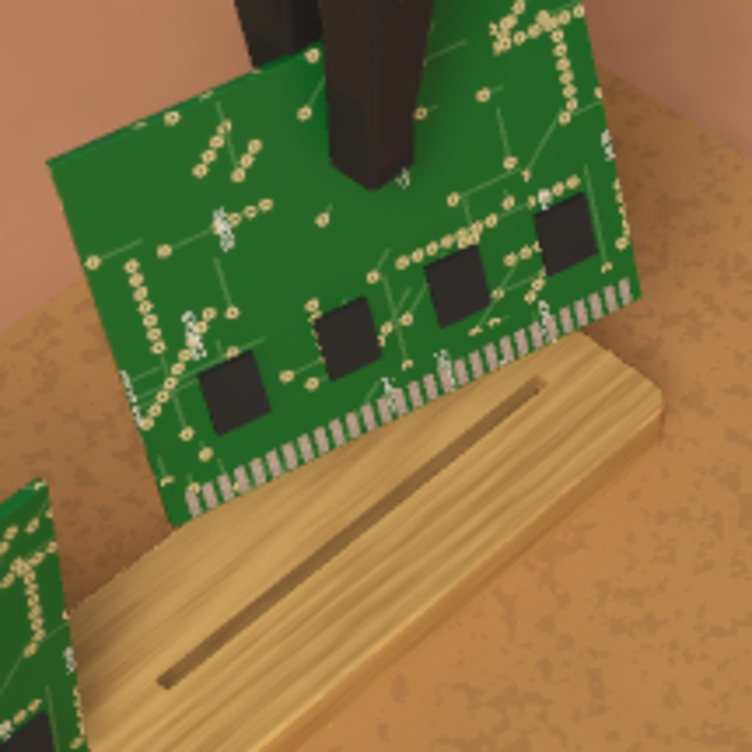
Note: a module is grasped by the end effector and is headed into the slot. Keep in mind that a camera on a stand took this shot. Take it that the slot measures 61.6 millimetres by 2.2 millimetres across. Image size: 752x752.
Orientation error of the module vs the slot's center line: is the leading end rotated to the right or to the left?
Right
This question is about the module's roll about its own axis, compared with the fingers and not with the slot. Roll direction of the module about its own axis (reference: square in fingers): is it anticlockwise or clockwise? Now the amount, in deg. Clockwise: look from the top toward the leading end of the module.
Clockwise, 18°
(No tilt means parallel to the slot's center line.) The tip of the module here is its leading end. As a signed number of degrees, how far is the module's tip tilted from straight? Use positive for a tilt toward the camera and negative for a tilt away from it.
+9°
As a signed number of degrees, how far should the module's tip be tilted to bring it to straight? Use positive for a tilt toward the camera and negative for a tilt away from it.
-9°
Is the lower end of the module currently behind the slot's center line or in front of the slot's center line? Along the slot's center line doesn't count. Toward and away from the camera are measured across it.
Behind
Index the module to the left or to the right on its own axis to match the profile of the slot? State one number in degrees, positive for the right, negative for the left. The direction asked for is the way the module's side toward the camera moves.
18
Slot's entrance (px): (362, 524)
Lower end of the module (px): (412, 407)
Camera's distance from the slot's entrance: 34.2 cm
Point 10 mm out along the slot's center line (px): (359, 468)
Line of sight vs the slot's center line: 39°
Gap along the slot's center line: 12.0 mm
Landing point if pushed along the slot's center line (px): (413, 474)
